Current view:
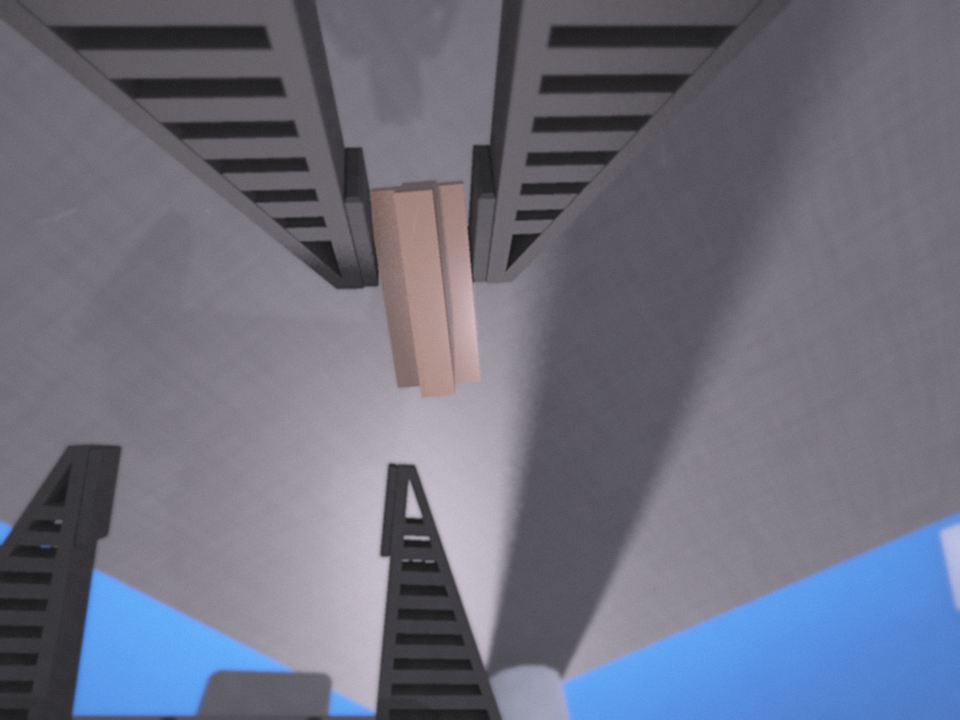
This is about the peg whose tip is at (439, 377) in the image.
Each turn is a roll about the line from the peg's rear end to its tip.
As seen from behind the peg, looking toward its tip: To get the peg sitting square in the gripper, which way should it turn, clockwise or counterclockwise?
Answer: counterclockwise

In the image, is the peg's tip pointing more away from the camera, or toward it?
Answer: away
